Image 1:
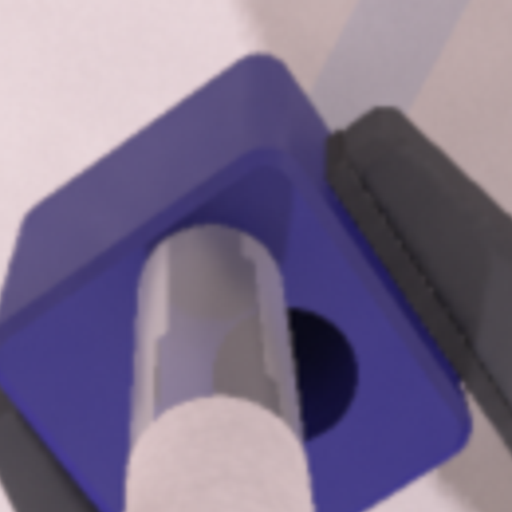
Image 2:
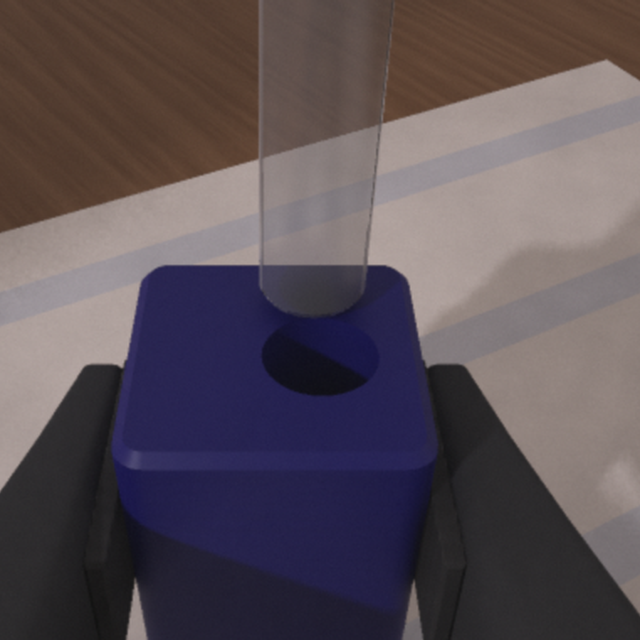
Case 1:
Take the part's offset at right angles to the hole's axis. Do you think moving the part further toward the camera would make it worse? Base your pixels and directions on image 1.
Yes

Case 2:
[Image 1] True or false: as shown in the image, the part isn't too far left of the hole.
False
